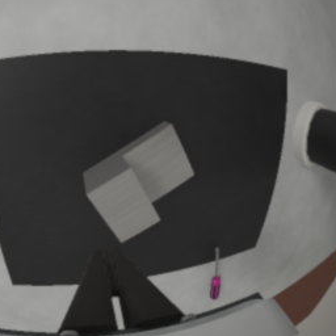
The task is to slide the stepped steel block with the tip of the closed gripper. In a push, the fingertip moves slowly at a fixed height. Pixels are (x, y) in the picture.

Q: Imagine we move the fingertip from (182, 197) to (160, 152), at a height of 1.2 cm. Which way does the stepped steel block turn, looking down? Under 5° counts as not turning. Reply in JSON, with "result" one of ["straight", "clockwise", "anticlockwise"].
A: {"result": "anticlockwise"}
